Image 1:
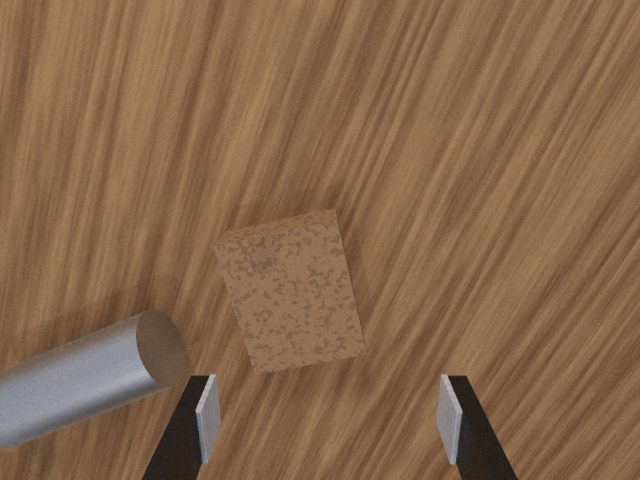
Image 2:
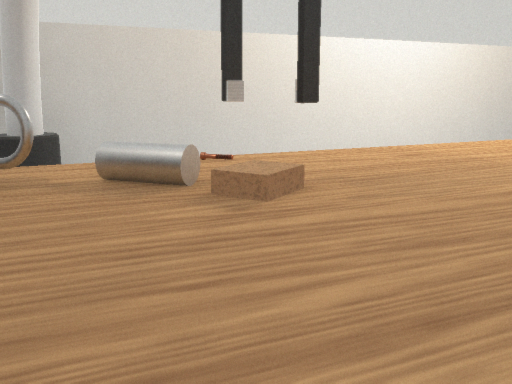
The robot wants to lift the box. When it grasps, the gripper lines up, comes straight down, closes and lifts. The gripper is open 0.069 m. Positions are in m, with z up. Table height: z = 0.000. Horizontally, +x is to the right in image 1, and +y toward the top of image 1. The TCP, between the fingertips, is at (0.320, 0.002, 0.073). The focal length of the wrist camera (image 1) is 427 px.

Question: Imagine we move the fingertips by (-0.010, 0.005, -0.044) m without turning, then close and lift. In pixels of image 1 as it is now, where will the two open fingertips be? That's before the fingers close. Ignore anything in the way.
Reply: (218, 315) and (387, 315)

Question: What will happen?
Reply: The fingers miss it, and close on air.

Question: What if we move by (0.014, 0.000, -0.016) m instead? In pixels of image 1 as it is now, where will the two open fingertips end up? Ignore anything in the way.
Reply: (269, 368) and (468, 368)
